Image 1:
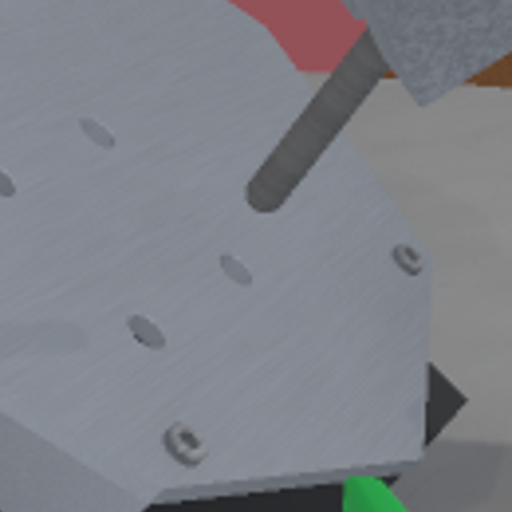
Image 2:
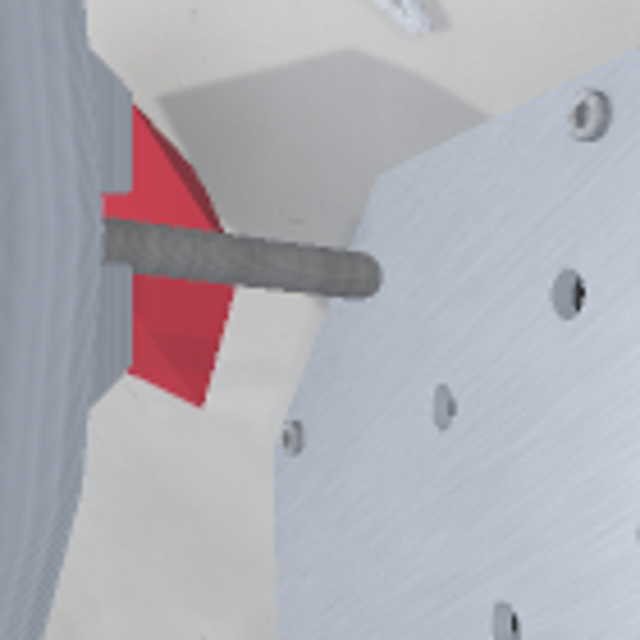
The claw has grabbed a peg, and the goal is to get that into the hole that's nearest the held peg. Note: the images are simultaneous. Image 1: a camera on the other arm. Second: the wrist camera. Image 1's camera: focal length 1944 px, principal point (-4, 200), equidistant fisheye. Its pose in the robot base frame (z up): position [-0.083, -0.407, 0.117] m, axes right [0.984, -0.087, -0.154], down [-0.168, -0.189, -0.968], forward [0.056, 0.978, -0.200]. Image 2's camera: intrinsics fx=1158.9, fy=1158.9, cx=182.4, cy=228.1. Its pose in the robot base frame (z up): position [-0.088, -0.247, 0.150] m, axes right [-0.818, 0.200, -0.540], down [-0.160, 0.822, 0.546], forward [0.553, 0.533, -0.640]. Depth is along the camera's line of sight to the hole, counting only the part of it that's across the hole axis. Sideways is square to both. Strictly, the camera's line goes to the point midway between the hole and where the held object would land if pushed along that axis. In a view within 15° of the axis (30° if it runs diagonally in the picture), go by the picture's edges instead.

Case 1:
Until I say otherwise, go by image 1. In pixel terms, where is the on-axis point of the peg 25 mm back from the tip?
(362, 67)
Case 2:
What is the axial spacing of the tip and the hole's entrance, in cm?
2.46 cm
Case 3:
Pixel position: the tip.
(255, 206)
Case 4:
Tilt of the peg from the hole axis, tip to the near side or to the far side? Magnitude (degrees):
far side, 6 deg
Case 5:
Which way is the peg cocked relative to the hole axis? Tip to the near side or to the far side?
far side
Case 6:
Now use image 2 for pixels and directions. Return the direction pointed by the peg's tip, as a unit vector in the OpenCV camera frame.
[0.89, 0.12, 0.44]
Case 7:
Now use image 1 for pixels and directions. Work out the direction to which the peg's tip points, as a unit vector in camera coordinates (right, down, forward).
[-0.44, 0.66, 0.61]
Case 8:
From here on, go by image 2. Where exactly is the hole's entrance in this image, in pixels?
(565, 293)
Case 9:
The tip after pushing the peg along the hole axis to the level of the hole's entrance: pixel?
(567, 293)
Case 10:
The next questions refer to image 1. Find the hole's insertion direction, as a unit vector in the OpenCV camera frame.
[-0.52, 0.67, 0.53]
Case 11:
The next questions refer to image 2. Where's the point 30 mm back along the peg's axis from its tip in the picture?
(119, 245)
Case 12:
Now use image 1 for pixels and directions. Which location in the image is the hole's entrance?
(147, 331)
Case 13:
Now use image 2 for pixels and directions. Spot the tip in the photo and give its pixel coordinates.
(377, 278)
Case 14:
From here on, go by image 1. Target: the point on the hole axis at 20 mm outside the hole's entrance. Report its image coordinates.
(235, 230)
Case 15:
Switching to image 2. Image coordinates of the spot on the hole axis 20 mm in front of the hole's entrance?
(413, 282)
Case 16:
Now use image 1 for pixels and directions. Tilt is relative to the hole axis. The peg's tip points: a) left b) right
b
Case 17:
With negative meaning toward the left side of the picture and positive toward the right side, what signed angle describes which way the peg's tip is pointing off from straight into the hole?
+2°
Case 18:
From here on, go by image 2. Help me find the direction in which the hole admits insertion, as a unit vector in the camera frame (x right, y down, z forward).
[0.94, 0.08, 0.34]
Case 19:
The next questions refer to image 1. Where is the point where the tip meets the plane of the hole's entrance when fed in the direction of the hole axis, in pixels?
(146, 331)
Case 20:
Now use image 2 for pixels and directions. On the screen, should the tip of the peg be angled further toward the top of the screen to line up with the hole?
Yes
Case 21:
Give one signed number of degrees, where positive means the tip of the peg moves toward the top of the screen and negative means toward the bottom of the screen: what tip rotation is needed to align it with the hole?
2
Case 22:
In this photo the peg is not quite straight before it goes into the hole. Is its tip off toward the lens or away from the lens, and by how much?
Away from the lens, 6°
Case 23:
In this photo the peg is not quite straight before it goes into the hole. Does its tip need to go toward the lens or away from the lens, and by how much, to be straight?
Toward the lens, 6°
